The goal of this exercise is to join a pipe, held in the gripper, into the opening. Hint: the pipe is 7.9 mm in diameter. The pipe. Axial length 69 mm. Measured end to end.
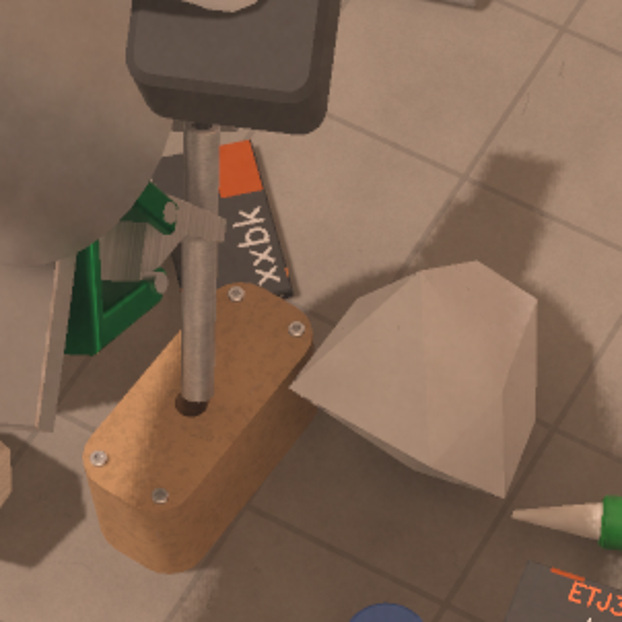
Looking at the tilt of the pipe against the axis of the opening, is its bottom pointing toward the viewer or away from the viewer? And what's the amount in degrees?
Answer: Toward, 24°
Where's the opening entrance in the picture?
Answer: [191, 402]
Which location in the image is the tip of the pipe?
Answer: [197, 392]
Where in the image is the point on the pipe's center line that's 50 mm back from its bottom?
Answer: [200, 204]
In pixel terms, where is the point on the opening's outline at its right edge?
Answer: [208, 399]
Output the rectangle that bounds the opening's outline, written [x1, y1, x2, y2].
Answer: [174, 387, 208, 417]
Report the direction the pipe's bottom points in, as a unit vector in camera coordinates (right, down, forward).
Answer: [-0.09, 0.75, 0.65]
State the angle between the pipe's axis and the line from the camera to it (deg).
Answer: 57°
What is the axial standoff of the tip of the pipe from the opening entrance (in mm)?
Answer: 5 mm
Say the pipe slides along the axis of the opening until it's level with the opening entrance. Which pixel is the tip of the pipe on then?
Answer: [199, 403]
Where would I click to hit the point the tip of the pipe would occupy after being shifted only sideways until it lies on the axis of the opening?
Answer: [189, 391]
